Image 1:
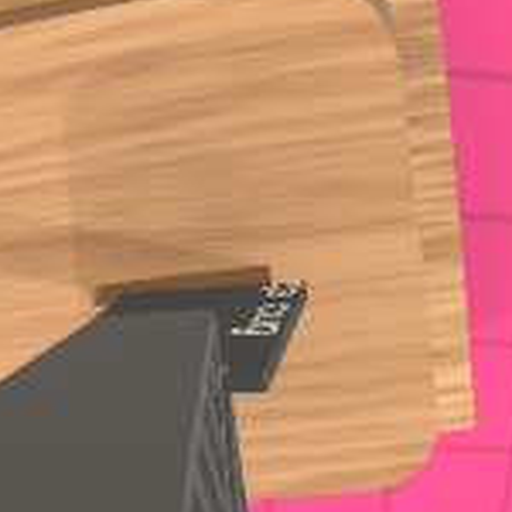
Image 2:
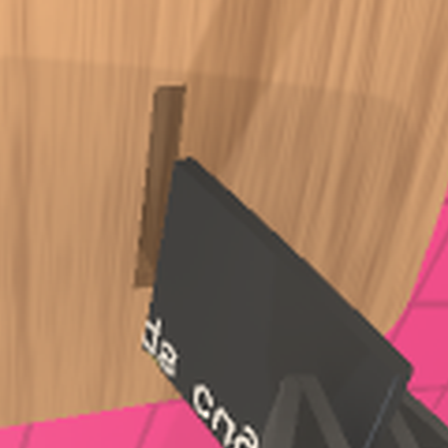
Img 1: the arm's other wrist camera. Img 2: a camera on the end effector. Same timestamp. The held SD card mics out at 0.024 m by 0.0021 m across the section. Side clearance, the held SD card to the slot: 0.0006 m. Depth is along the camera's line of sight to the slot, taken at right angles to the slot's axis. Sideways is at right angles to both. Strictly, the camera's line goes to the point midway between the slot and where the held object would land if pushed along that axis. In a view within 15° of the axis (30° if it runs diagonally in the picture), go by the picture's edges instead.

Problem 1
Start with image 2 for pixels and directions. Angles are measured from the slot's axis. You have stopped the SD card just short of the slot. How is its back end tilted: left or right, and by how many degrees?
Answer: Right, 12°
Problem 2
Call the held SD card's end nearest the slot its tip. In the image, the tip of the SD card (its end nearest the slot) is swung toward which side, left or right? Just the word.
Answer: left
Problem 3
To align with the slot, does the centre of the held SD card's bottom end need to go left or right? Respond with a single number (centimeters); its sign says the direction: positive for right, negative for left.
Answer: 0.27
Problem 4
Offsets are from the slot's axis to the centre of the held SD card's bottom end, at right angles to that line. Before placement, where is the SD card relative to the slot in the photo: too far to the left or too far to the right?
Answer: It's too far to the left.
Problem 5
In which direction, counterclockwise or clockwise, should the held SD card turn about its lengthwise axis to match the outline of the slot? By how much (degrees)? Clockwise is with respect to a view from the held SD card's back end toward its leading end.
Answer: 3 deg counterclockwise
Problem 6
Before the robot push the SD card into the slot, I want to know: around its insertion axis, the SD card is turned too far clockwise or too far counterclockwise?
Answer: Too far clockwise
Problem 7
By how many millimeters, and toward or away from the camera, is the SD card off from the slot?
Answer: 4.9 mm away from the camera.
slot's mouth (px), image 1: (178, 286)
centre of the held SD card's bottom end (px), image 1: (214, 294)
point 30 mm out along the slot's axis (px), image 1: (122, 421)
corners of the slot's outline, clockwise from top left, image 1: (87, 286), (269, 265), (273, 287), (93, 307)
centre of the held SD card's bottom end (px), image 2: (165, 257)
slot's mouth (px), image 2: (158, 193)
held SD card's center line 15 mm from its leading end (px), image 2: (249, 348)
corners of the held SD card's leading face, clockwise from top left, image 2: (172, 159), (190, 155), (157, 341), (141, 346)
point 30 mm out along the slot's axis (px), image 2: (279, 409)
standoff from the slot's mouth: 0.35 cm
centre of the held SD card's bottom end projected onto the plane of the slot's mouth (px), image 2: (153, 236)
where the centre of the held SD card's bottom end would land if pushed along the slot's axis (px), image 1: (218, 281)
